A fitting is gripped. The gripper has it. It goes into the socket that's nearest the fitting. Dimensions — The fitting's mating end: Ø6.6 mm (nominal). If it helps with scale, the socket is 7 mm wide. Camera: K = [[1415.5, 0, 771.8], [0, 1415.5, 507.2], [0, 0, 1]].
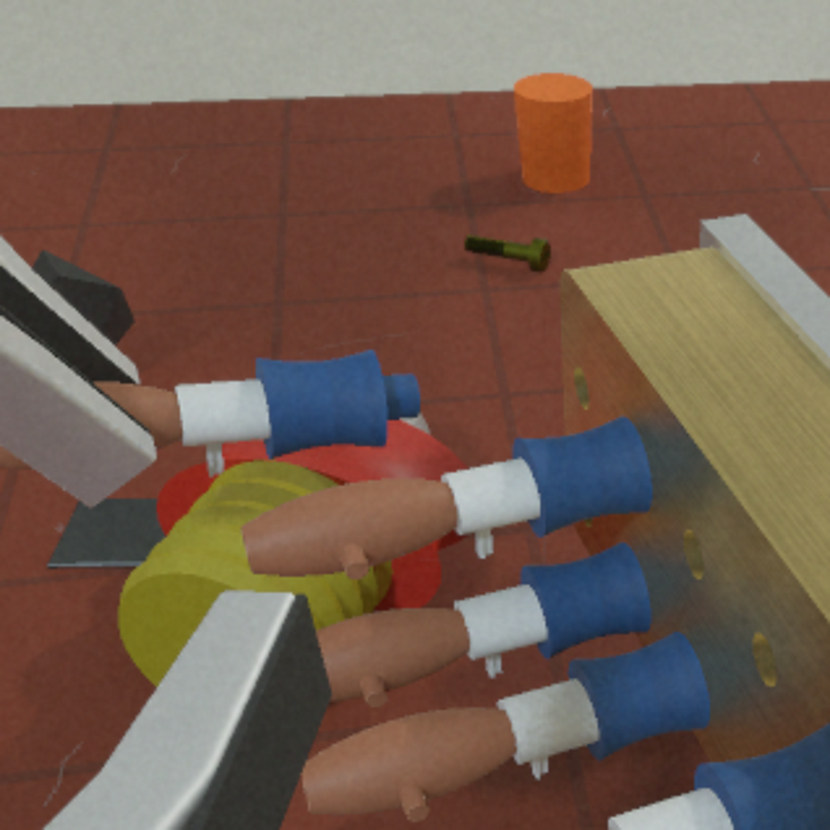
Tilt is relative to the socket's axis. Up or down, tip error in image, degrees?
Down 6°
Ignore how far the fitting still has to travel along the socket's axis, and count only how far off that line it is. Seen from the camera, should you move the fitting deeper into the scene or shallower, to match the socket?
Deeper
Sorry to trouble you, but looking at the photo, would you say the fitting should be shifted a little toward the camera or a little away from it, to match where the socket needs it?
away
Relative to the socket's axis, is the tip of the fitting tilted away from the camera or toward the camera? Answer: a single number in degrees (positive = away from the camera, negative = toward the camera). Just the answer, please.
+2
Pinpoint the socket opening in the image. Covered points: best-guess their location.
[581, 388]
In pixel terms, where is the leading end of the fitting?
[415, 395]
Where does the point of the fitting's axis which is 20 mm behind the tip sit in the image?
[274, 407]
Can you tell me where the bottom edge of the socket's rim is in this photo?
[586, 409]
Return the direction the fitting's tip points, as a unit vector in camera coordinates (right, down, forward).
[0.90, -0.12, 0.42]
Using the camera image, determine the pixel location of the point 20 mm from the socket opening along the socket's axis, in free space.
[457, 412]
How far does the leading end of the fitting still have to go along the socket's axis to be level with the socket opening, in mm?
26.0 mm
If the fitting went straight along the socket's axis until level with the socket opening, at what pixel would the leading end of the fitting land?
[581, 364]
